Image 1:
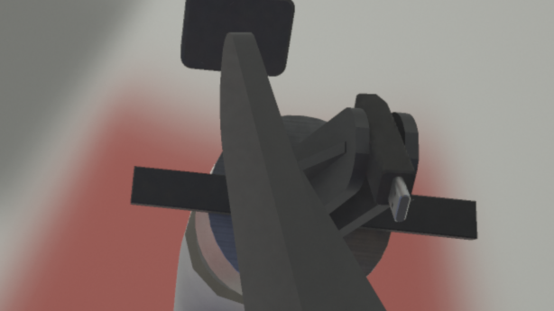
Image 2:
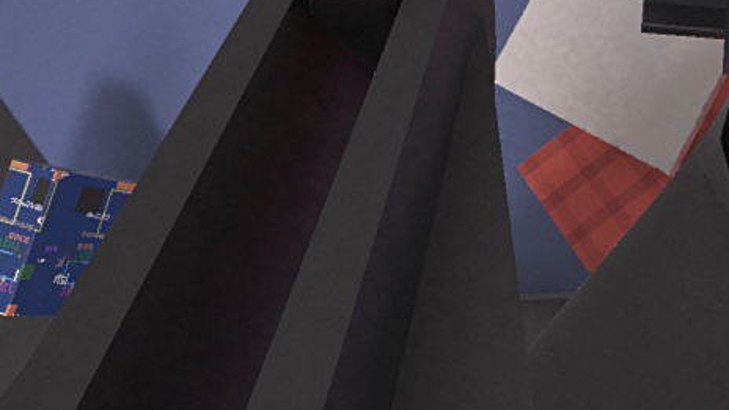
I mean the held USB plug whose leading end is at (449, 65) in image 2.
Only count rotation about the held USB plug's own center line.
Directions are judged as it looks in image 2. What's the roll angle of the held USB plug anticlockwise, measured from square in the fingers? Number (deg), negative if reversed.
-5
